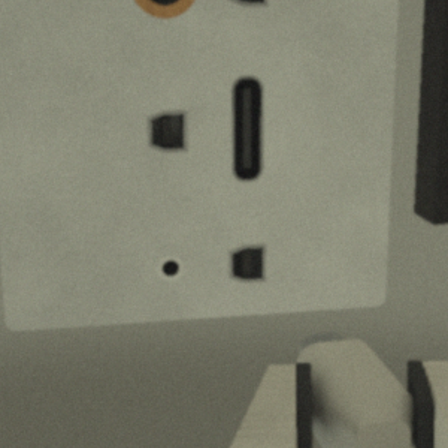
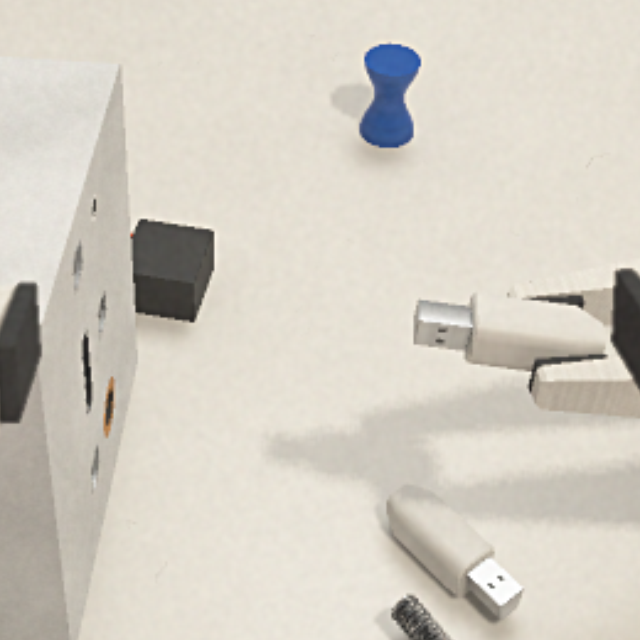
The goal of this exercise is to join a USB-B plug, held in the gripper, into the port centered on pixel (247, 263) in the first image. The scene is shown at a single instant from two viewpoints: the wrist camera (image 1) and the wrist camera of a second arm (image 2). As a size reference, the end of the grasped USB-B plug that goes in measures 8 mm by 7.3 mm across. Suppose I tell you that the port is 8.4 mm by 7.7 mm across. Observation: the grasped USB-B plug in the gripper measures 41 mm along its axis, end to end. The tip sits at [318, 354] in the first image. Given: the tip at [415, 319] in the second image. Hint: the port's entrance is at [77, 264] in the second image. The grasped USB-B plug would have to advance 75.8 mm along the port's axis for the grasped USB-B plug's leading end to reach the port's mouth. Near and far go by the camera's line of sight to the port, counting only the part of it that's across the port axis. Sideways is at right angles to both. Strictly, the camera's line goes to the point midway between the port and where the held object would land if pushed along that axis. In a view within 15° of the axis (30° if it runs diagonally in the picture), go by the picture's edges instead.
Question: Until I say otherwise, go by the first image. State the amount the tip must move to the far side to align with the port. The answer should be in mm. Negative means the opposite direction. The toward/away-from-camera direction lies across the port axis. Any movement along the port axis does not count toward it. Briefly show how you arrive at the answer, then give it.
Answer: The first image: tip at [318, 354], port at [247, 263]
The second image: tip at [415, 319], port at [77, 264]
Let g be the gap along the axis, d the offset away from the first image's camera, and s the offset to the right in the first image
s ≈ 4.5 mm
In the first image it looks 20.5 mm out along the axis: 0.37 g + 0.93 d - 0.02 s = 20.5
In the second image it looks 75.6 mm out along the axis: 0.98 g - 0.17 d - 0.06 s = 75.6
Solving: g = 76.0 mm, d = -8.1 mm
Answer: 8.1

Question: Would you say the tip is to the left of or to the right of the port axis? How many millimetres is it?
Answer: right, 4.5 mm

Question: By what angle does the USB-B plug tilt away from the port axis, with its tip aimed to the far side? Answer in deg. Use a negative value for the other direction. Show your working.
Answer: If it were straight, the USB-B plug would be seen about 28° from end-on
It's seen about 23° from end-on
Its tail end leans 28 - 23 = 5° to the near side, so its tip points to the far side
Answer: 5
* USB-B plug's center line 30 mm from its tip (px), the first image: [362, 417]
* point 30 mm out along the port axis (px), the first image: [268, 307]
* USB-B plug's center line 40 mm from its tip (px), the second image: [593, 344]
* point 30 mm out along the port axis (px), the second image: [211, 274]
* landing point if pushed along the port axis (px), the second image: [79, 295]
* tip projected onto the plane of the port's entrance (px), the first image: [250, 230]

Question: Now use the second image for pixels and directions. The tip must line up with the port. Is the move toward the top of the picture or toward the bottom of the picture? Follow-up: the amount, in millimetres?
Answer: up, 6.8 mm
